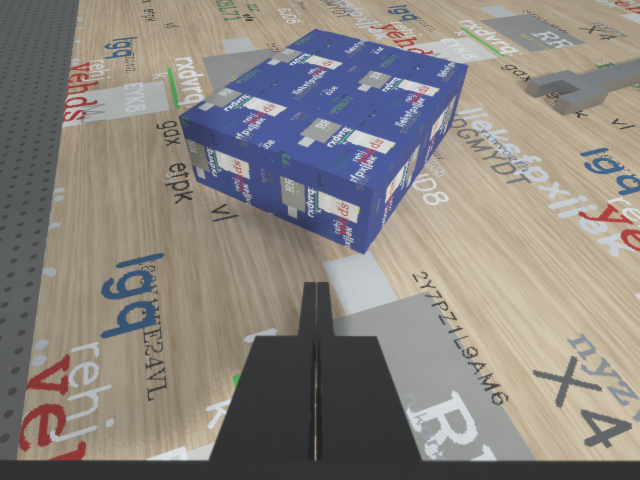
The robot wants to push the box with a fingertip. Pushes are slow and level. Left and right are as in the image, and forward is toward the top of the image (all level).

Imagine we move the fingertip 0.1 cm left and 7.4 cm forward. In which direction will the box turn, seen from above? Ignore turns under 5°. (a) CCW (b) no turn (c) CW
b
